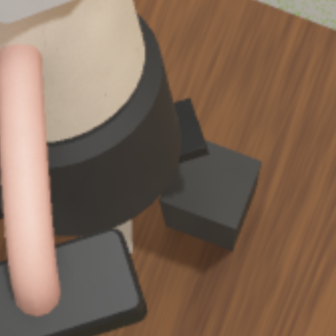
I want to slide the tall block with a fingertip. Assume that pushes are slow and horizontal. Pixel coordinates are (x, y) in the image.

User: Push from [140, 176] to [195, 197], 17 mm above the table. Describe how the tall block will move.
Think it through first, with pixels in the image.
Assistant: In the image, it goes mostly right.
The center of mass is at [210, 195]. Projected to the push's height, it's at [210, 203].
The push's line passes through the center of mass.
Pushing right, through the center of mass, slides it with almost no turn.
Answer: It slides along with almost no turn.
